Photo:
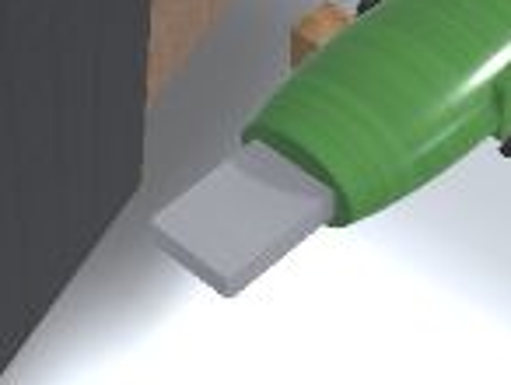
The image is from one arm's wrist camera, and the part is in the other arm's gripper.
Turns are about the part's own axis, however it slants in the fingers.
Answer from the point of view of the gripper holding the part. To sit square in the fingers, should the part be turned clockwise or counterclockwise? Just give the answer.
counterclockwise
